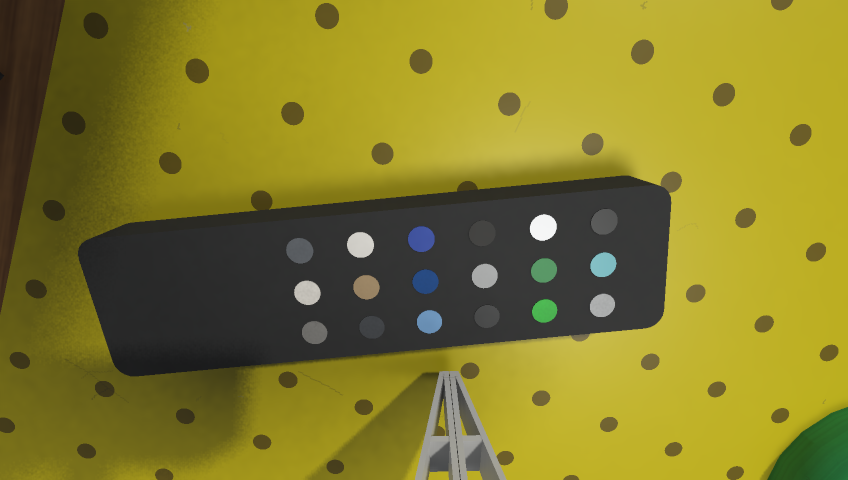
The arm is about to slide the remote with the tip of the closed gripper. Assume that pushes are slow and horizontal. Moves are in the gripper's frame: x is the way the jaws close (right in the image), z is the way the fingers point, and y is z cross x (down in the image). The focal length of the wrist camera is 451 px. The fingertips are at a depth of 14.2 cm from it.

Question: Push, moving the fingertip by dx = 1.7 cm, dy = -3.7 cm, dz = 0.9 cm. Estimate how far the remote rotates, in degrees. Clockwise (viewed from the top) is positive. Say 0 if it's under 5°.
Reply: -16

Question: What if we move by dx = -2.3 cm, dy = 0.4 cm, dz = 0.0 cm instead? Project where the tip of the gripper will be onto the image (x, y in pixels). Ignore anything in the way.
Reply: (375, 391)

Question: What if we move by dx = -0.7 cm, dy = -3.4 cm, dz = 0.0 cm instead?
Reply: (425, 296)
